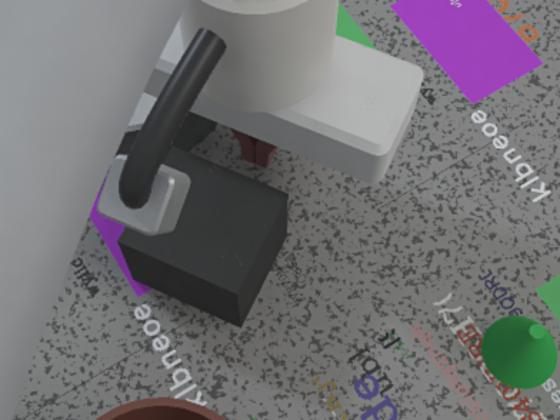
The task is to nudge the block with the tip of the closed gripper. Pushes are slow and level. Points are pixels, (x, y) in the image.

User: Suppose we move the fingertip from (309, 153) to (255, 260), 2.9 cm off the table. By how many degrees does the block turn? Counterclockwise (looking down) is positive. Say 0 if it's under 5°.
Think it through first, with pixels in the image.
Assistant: In the image, it goes mostly down.
The center of mass is at (207, 238).
The push's line passes right of the center of mass.
Pushing down, right of the center of mass, turns it clockwise.
Answer: -38
